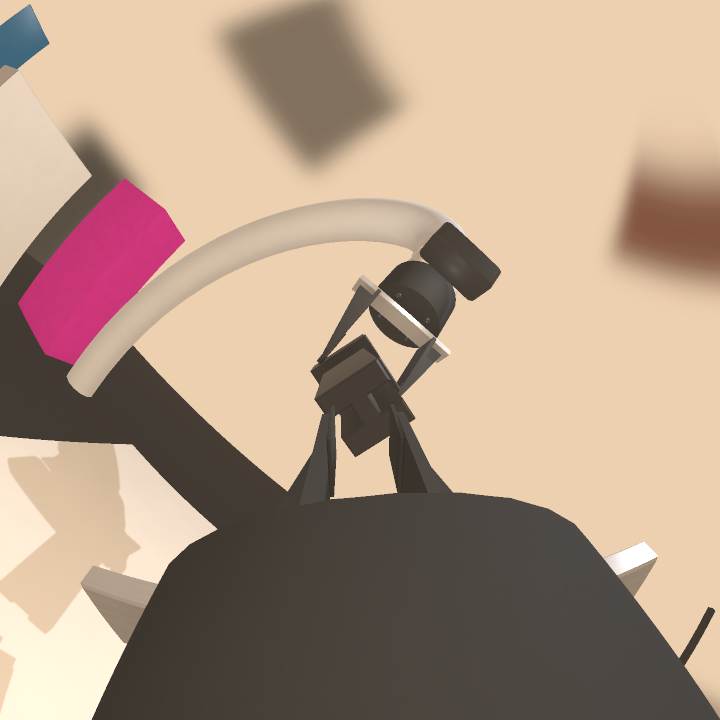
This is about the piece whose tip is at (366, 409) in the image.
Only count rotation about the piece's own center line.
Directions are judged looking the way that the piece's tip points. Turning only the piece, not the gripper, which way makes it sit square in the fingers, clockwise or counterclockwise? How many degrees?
clockwise, 16°
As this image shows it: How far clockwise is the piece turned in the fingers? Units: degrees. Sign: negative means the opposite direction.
+16
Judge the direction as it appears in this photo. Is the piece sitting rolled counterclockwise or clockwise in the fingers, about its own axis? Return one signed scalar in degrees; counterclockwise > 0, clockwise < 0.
-16
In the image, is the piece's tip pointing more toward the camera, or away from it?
toward
